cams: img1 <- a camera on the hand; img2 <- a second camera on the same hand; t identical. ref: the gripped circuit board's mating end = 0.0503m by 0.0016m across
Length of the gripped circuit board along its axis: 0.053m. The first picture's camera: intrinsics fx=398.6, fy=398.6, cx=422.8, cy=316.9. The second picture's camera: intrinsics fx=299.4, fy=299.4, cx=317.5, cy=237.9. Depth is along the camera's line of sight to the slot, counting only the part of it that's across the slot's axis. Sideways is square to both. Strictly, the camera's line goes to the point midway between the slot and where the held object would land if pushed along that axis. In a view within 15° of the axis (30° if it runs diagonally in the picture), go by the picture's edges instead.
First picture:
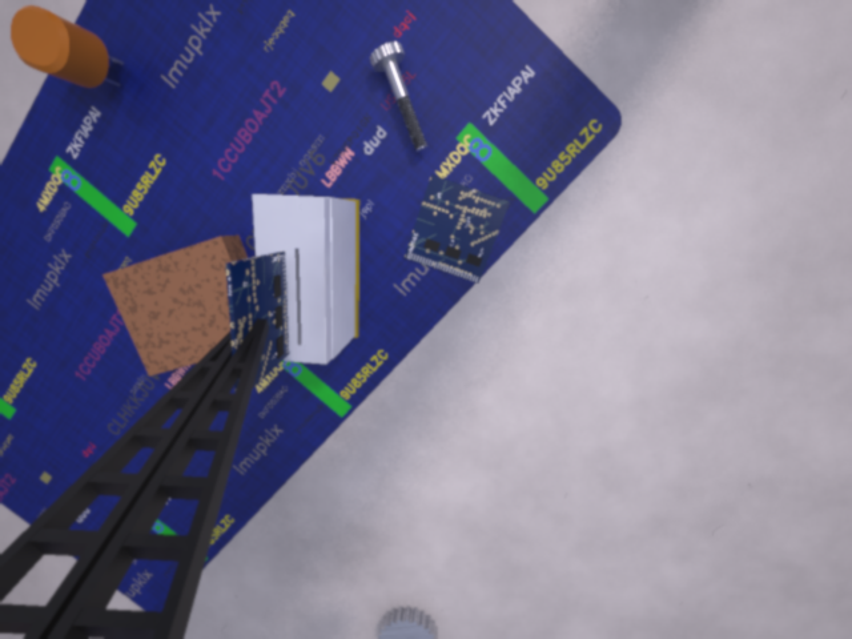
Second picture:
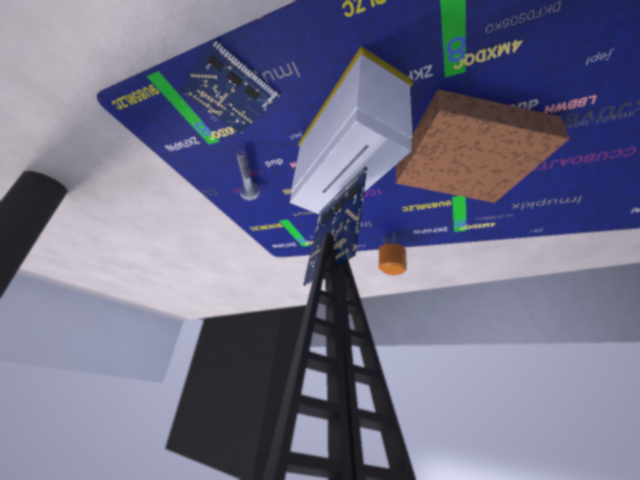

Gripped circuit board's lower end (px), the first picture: [285, 303]
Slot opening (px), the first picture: [298, 298]
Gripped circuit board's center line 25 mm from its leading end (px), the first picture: [264, 316]
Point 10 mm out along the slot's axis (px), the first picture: [290, 302]
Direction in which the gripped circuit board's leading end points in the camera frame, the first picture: [0.02, -0.24, 0.97]
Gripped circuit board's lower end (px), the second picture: [340, 191]
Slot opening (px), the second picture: [343, 171]
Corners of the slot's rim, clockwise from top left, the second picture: [366, 144], [369, 146], [324, 193], [321, 192]
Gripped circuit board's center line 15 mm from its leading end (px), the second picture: [337, 211]
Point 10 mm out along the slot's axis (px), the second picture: [341, 184]
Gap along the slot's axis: 15.0 mm
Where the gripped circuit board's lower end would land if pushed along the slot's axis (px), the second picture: [342, 171]
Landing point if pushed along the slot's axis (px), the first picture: [298, 298]
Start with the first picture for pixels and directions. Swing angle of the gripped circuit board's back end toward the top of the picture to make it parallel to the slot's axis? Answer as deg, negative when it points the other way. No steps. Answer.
2
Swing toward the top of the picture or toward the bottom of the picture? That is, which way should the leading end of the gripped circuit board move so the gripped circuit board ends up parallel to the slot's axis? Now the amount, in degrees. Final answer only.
2° down
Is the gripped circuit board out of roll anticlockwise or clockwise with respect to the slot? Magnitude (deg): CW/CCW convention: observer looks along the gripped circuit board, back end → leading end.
0°
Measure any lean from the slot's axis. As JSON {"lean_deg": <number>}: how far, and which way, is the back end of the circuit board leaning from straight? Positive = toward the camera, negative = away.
{"lean_deg": 4}
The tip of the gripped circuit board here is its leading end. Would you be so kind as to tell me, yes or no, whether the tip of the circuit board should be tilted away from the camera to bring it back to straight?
No
